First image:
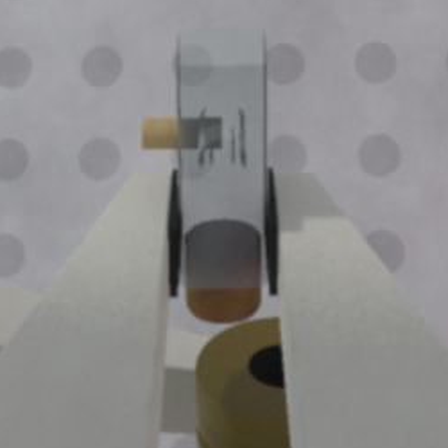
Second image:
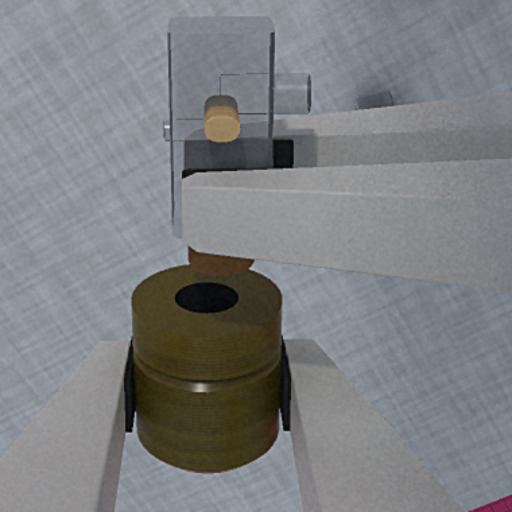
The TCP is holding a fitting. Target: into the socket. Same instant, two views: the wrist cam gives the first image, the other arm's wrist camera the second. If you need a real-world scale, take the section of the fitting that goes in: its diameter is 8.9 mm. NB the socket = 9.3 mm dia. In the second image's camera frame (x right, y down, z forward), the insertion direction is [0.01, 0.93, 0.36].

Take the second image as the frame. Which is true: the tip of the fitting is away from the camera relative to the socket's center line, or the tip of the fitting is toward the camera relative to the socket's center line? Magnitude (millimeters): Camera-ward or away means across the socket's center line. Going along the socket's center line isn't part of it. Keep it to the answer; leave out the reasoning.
Toward, 7.5 mm
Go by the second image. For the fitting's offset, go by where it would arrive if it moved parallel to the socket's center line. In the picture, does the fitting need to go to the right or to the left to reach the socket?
It needs to go to the left.
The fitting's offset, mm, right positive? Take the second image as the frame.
2.1 mm
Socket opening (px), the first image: (285, 365)
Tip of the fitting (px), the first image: (223, 304)
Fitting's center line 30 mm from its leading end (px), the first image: (221, 63)
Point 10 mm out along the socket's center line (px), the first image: (286, 291)
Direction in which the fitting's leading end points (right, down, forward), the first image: [0.00, 0.97, 0.25]
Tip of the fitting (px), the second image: (221, 261)
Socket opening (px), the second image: (206, 297)
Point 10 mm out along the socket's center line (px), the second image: (206, 234)
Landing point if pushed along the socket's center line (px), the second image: (221, 323)
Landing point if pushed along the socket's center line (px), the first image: (224, 376)
